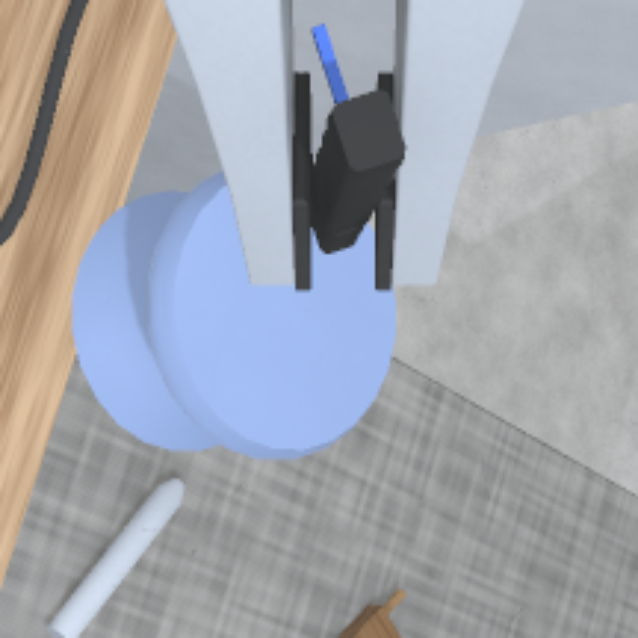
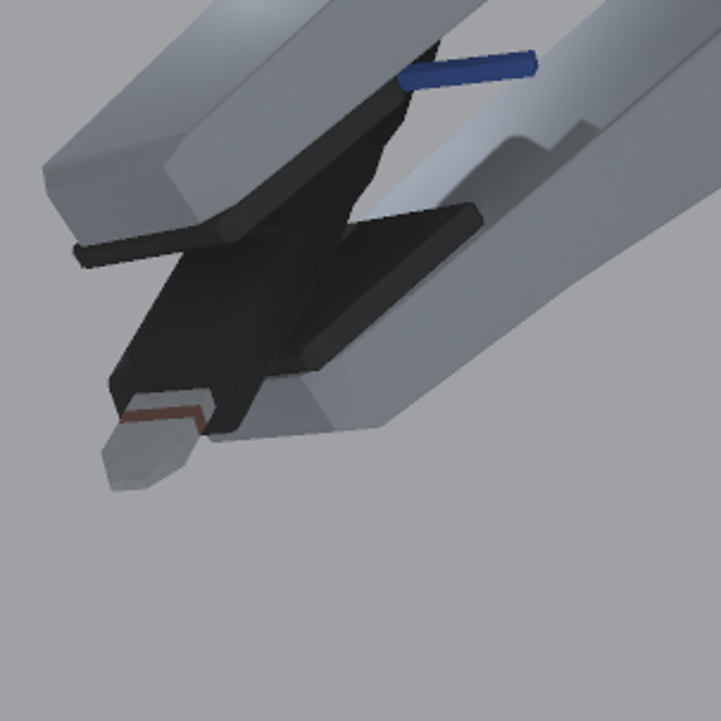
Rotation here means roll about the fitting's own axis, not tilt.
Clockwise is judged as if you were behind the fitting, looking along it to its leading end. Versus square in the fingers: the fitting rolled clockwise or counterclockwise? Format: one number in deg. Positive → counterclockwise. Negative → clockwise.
+18.8
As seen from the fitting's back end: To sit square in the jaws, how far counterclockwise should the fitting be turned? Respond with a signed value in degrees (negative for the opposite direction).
-18.8
